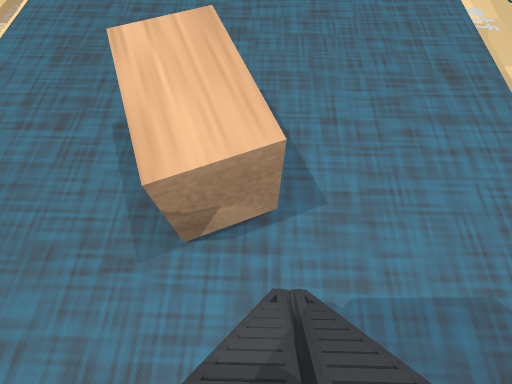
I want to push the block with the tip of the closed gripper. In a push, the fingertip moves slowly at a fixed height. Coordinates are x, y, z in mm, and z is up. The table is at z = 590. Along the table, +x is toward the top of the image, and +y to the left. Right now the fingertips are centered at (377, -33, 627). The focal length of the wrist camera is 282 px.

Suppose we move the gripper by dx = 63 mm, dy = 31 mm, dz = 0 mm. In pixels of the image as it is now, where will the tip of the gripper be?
(213, 153)

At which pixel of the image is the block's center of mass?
(197, 125)

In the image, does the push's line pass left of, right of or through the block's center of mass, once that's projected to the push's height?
Through it

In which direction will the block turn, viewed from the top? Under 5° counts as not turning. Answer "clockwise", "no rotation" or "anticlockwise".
no rotation

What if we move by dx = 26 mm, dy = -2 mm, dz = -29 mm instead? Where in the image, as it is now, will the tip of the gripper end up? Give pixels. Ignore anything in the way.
(283, 252)

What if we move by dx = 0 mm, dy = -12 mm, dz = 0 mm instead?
(321, 301)

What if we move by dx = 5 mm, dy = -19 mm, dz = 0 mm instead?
(342, 287)
